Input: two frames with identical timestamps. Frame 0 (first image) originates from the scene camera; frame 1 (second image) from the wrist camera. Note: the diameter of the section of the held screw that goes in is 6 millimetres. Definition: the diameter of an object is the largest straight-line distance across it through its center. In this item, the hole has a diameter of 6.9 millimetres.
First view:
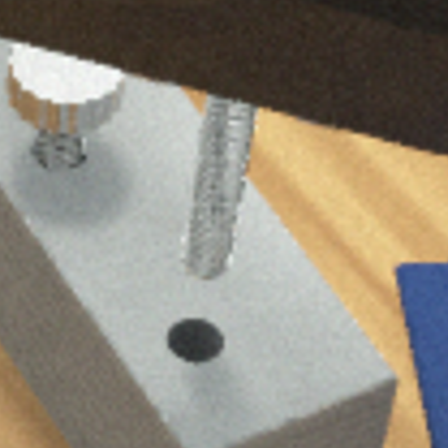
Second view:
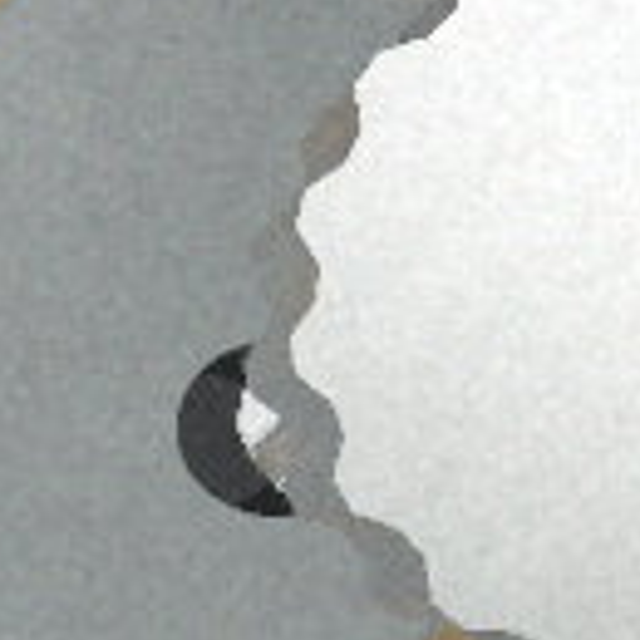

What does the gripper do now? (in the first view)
It's lined up and straight, so guide it straight in.
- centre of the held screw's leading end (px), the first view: (205, 261)
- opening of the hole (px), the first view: (195, 340)
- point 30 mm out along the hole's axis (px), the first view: (219, 175)
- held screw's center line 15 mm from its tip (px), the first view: (219, 177)
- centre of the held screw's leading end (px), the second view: (340, 418)
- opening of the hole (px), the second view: (276, 428)
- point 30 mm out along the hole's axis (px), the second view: (449, 392)
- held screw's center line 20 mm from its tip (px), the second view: (486, 378)
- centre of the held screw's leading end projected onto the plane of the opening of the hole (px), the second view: (272, 431)
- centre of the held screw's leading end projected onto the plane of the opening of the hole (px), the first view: (194, 339)
